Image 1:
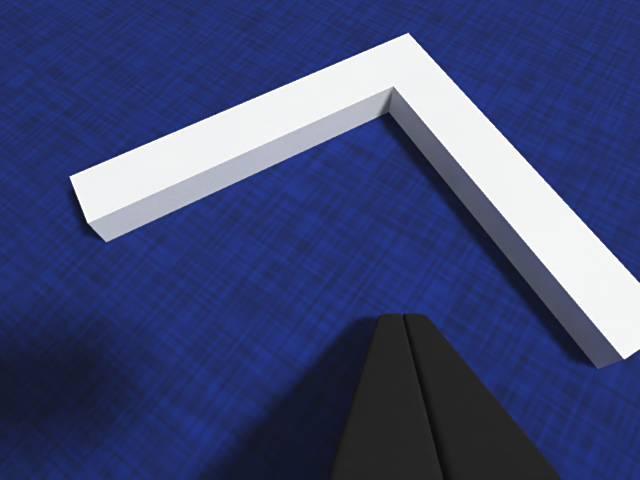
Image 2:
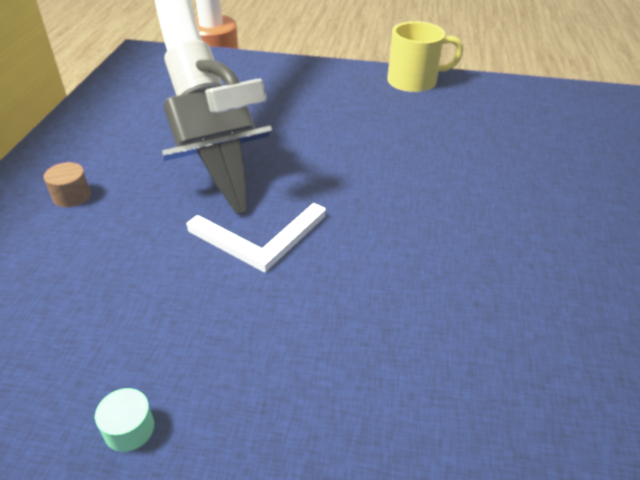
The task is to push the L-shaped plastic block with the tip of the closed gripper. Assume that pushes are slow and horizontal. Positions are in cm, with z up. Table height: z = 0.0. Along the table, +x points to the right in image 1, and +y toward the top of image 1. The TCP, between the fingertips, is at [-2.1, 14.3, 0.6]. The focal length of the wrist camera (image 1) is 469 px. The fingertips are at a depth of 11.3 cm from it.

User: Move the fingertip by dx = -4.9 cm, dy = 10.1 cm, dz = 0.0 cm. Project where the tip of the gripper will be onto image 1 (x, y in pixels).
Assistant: [232, 27]

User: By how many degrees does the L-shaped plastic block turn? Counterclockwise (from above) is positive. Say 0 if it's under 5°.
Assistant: -24

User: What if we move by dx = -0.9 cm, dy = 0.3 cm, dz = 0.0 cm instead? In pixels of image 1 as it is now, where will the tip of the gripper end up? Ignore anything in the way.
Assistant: [361, 308]

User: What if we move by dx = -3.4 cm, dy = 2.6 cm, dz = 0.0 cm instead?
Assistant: [264, 224]

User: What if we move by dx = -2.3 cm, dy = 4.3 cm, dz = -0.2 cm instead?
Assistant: [309, 174]
